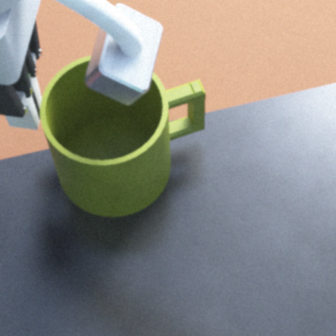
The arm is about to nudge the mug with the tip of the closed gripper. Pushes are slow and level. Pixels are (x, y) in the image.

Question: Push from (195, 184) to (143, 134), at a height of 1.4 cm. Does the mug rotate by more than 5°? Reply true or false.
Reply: true
